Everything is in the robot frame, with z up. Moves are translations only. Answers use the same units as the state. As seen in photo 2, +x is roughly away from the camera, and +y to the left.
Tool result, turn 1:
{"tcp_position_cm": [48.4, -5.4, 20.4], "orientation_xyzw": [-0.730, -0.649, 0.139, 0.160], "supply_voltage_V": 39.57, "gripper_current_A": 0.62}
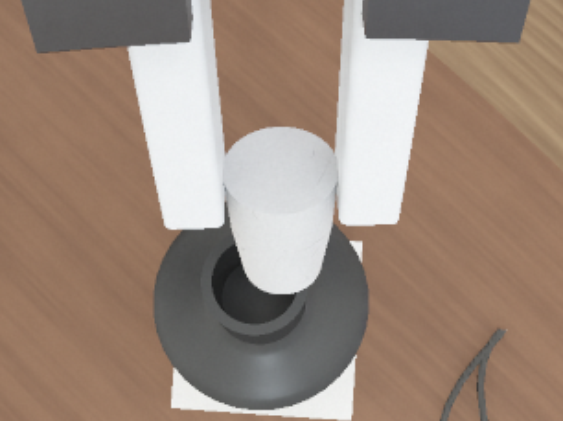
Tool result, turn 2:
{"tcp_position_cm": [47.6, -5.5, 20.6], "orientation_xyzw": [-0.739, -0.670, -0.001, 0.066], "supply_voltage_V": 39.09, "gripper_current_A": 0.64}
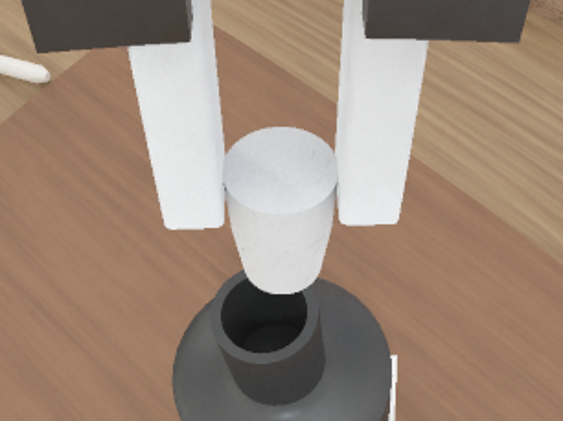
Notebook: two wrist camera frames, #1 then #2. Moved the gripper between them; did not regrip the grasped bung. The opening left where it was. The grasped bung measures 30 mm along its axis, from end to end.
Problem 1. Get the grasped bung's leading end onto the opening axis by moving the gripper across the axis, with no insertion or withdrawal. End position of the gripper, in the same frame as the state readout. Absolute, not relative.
[47.6, -4.8, 20.6]

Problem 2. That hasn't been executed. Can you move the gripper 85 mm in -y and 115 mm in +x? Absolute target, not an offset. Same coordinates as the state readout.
[59.1, -14.0, 20.6]
